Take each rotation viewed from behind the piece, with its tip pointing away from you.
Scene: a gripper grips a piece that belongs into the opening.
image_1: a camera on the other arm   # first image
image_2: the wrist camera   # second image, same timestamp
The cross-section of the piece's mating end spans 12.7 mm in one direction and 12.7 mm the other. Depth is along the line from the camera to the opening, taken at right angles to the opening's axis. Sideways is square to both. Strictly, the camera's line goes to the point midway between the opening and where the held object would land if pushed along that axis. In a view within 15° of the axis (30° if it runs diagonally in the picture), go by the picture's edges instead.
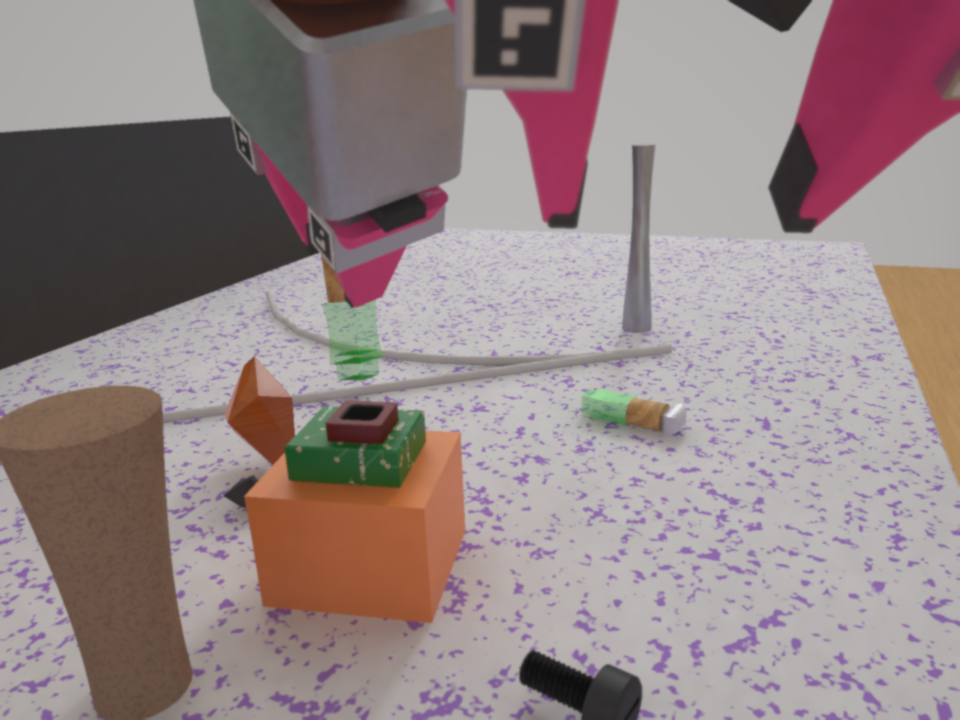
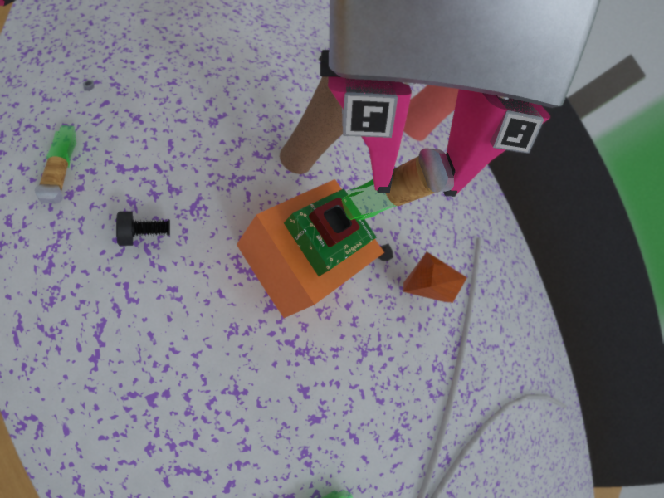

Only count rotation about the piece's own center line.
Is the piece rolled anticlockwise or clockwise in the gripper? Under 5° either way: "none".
Anticlockwise
